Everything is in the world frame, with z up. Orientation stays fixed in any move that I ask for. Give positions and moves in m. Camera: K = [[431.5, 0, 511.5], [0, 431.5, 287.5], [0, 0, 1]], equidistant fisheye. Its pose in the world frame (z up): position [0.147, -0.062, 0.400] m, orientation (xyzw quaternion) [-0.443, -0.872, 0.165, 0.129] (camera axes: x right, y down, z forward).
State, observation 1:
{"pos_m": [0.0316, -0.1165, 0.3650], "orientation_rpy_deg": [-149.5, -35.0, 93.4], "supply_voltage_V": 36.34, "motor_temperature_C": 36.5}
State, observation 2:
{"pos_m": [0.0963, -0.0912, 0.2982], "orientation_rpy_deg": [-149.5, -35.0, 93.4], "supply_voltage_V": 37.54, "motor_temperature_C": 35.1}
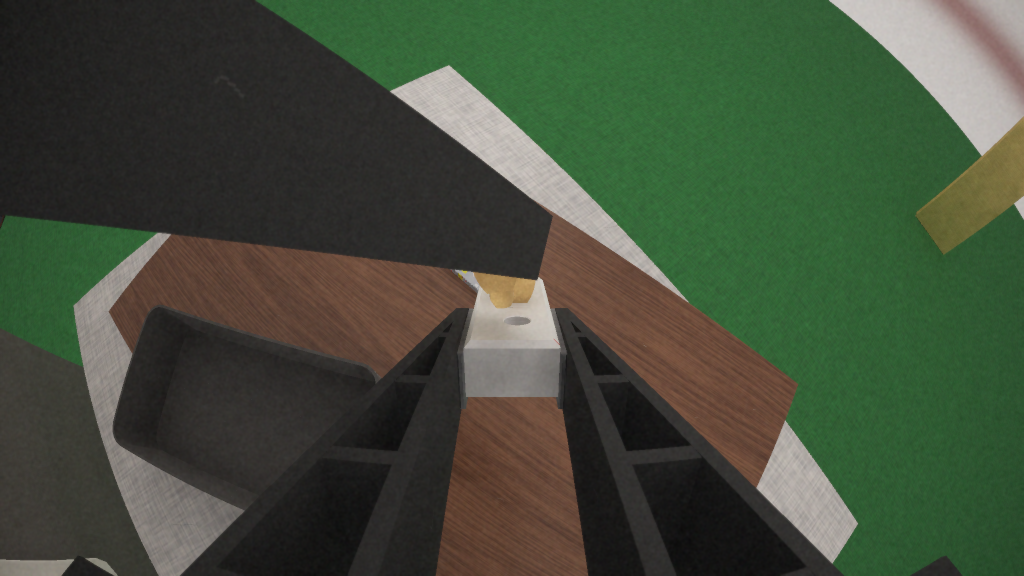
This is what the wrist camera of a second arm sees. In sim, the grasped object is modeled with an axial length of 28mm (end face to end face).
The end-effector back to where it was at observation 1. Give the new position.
[0.0316, -0.1165, 0.3650]

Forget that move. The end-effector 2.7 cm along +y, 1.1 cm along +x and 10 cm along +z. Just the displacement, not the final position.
[0.0110, 0.0270, 0.1000]
